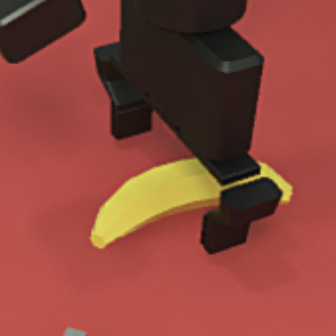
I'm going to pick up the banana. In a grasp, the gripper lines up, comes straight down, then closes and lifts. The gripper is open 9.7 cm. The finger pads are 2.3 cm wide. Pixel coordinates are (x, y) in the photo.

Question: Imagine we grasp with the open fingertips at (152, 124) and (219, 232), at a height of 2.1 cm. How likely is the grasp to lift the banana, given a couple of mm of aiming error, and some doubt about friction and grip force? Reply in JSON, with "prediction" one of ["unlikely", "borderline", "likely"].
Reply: {"prediction": "borderline"}
